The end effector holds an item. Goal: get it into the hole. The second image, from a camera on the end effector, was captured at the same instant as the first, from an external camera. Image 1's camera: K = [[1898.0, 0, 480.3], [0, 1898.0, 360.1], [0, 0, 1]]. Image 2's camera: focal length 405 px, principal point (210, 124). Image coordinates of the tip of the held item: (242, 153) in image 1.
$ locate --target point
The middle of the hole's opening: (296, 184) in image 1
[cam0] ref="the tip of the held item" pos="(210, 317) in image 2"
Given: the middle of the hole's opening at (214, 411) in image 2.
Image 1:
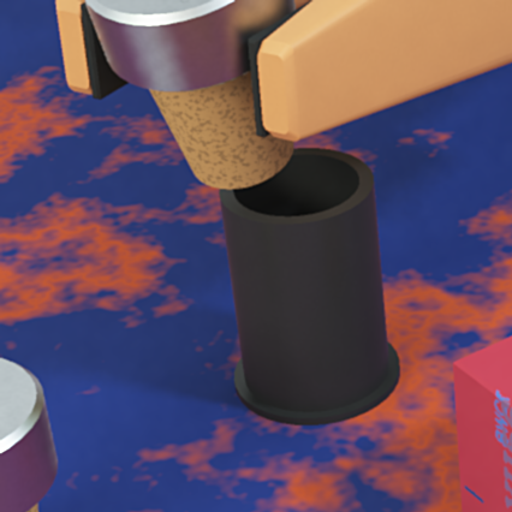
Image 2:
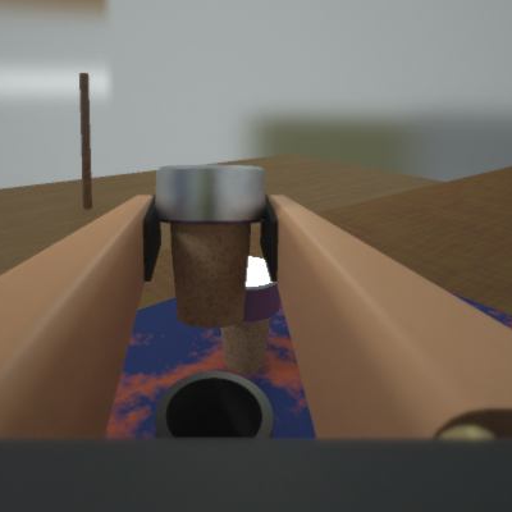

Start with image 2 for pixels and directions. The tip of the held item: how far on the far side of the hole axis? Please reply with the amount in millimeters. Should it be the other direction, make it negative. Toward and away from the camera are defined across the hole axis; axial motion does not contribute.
16
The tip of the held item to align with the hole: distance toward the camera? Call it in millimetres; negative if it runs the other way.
16
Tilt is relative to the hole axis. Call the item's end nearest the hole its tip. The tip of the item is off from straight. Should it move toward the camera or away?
away
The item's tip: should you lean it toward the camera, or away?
away
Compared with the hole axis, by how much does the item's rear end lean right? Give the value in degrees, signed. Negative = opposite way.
0
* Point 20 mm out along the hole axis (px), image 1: (285, 85)
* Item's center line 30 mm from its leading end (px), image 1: (195, 12)
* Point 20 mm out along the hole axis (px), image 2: (214, 332)
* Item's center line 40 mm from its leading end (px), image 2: (210, 171)
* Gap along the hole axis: 14 mm
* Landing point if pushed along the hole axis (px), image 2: (210, 366)
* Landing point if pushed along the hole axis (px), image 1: (251, 226)
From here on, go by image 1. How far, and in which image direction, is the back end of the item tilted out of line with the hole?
9° to the left
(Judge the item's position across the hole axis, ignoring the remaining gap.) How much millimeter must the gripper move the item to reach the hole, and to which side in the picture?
9 mm to the right
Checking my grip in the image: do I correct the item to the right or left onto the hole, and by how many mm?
Right, 9 mm
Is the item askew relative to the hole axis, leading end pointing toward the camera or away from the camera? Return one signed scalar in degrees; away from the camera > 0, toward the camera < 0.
12
